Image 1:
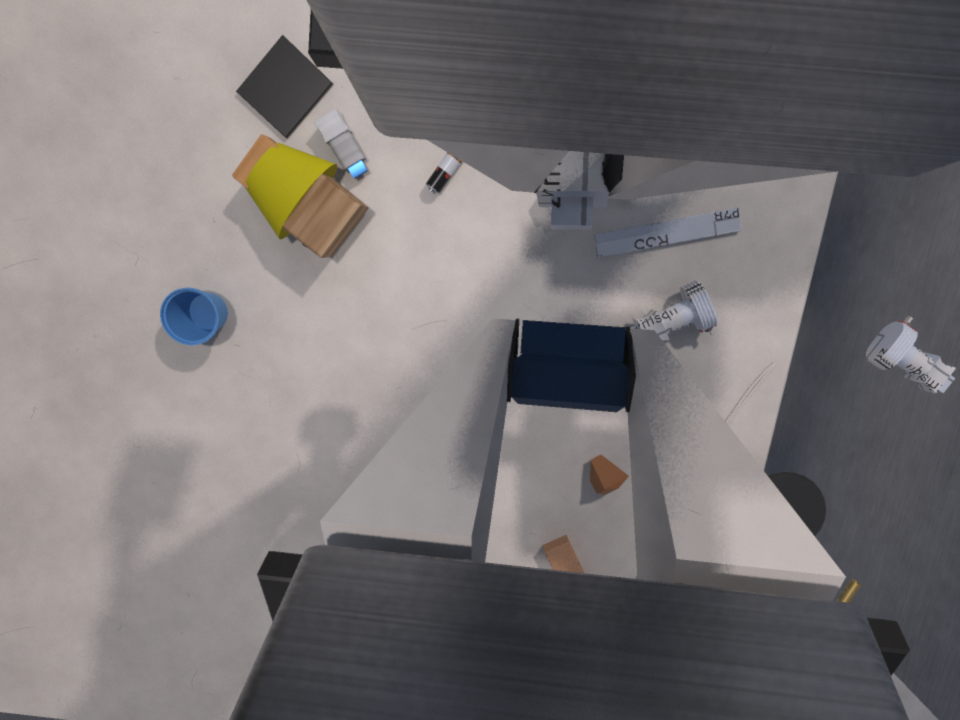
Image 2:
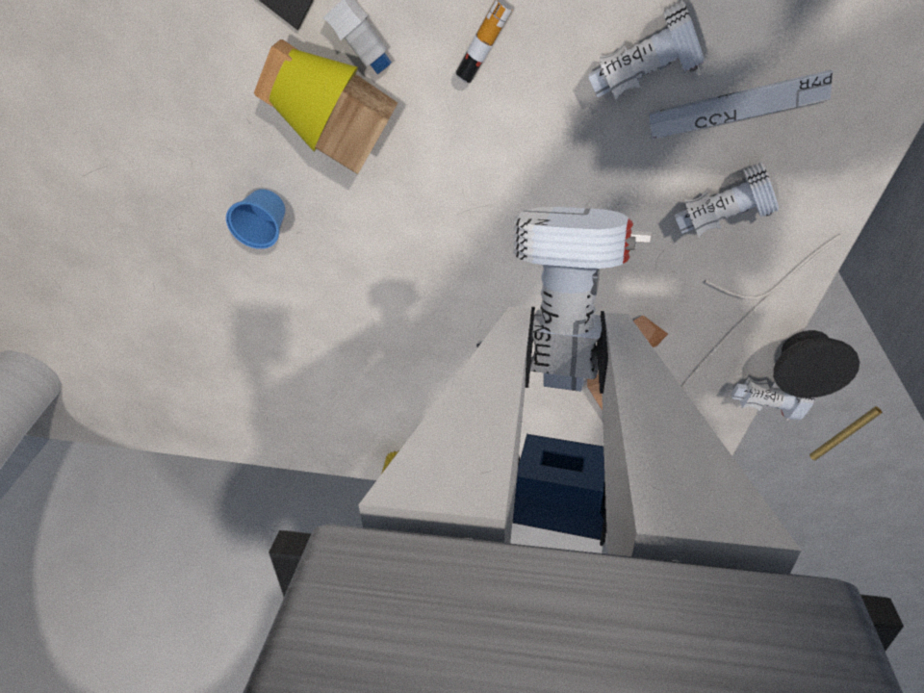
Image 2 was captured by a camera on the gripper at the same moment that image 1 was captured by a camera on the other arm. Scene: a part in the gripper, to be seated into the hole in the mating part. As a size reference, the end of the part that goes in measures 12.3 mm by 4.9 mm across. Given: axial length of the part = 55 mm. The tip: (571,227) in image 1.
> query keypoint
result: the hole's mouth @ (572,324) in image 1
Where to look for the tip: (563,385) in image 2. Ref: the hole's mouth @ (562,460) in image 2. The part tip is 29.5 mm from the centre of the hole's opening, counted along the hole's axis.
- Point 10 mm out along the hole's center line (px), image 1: (575,291)
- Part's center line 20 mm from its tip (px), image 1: (573,162)
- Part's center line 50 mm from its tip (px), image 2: (571,235)
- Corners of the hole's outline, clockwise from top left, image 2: (543,450), (584,457), (582,471), (541,464)
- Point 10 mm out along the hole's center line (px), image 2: (565,439)
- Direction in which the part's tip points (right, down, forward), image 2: [0.03, 0.88, 0.48]
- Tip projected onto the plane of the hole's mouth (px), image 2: (556,452)
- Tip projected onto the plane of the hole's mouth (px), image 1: (563,324)

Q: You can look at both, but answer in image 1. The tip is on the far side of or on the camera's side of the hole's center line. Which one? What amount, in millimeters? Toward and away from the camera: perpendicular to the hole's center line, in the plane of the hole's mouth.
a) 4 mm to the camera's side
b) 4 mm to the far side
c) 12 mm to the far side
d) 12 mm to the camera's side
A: b

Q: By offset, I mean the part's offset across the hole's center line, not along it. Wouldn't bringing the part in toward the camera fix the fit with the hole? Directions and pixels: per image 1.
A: Yes

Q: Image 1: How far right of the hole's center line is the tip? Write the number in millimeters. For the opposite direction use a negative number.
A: -3

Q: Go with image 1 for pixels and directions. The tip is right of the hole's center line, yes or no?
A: No

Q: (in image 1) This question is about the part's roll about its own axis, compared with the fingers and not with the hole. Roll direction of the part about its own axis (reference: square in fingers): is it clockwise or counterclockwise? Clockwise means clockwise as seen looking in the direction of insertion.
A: Clockwise

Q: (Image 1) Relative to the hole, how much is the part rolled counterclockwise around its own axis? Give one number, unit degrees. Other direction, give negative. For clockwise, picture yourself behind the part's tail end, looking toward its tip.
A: -2

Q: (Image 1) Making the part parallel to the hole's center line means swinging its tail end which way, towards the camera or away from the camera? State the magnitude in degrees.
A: Towards, 5°

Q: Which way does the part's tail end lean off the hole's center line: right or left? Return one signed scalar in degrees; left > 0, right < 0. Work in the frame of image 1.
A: 2
